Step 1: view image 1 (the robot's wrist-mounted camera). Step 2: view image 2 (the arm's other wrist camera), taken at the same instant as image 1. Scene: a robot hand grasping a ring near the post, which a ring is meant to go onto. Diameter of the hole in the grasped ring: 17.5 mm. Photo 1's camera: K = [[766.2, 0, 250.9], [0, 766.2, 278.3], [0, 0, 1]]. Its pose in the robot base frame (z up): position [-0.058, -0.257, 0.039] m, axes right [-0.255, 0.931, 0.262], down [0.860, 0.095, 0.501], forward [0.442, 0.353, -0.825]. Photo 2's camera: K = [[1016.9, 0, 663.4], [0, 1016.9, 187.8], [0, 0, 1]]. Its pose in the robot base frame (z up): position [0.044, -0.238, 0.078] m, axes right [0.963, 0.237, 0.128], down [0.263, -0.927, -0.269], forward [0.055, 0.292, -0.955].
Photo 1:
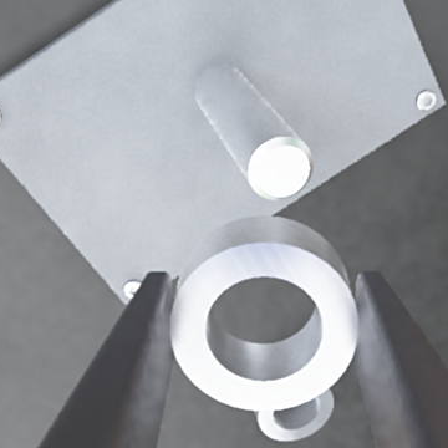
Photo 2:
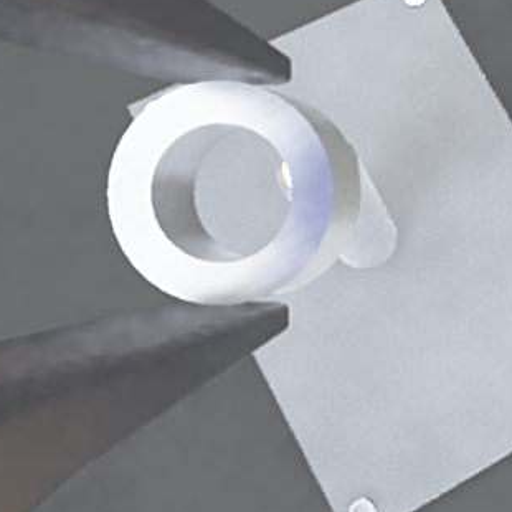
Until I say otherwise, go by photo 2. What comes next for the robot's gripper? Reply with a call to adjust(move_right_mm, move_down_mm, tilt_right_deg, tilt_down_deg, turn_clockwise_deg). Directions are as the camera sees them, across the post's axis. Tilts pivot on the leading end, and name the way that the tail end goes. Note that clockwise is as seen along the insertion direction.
adjust(-2.3, -16.7, 7, -15, 0)

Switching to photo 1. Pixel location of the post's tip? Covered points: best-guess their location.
[283, 171]

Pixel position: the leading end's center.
[263, 296]

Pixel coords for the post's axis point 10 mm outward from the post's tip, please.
[298, 191]

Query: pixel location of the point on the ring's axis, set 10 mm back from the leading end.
[264, 324]

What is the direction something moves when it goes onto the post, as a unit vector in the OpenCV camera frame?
[-0.26, -0.50, 0.82]

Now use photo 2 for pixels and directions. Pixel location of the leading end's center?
[259, 193]

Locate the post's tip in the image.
[316, 166]

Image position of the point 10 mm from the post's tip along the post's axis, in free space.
[304, 149]

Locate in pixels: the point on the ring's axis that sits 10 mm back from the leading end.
[227, 192]

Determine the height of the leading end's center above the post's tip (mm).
43.1 mm

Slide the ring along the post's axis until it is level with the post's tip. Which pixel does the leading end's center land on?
[320, 257]

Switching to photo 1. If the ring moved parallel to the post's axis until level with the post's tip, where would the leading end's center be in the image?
[206, 188]

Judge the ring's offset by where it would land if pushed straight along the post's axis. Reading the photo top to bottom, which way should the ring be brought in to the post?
Toward the top

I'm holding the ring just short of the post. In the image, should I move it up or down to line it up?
up

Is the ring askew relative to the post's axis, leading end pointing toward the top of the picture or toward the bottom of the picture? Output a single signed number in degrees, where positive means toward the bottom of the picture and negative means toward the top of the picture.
7
